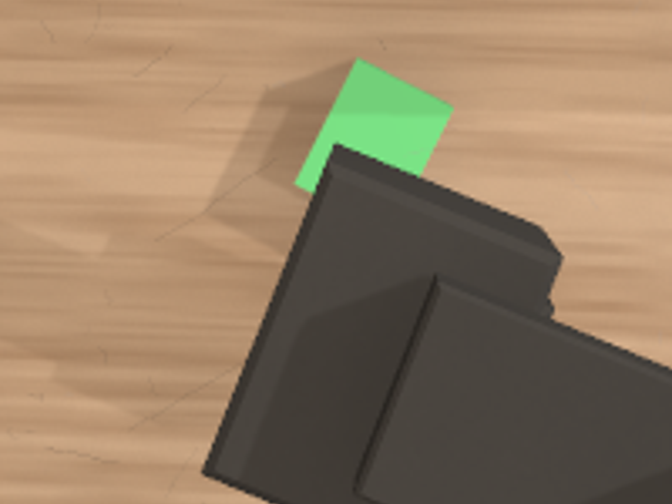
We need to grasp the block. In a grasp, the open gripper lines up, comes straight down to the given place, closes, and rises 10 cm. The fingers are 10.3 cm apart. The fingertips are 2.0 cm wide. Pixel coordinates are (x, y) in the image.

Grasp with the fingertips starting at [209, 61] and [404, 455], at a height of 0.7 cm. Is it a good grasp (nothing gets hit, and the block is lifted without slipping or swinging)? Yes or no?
No
